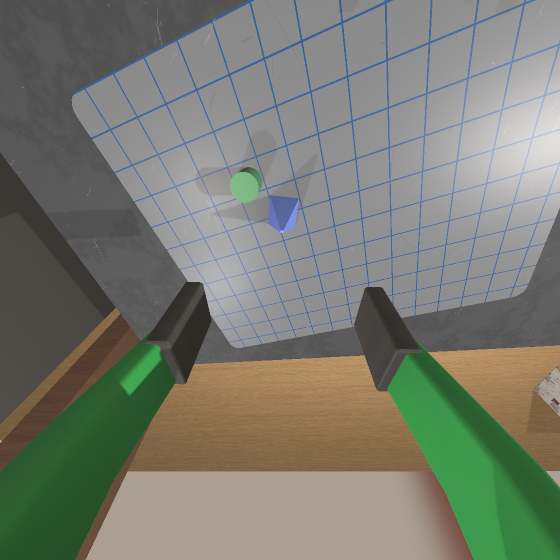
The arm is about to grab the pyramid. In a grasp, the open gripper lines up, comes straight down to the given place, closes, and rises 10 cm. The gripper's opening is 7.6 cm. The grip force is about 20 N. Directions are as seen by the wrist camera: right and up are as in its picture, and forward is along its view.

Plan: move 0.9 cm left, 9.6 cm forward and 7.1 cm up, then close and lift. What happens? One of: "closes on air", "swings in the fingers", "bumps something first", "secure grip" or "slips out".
secure grip

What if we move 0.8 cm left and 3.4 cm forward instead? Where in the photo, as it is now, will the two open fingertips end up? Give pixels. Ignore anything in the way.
[213, 297] and [327, 300]

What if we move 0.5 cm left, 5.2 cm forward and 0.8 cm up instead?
[224, 284] and [326, 287]

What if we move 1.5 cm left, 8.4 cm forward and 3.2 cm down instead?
[222, 328] and [307, 331]

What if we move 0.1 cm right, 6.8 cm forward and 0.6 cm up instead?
[236, 286] and [329, 288]

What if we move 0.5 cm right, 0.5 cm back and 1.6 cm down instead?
[214, 336] and [373, 341]

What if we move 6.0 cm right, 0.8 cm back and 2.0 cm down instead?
[330, 348] and [495, 353]

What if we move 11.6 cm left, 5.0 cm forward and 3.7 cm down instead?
[75, 345] and [176, 348]

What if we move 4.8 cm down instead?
[207, 397] and [358, 402]
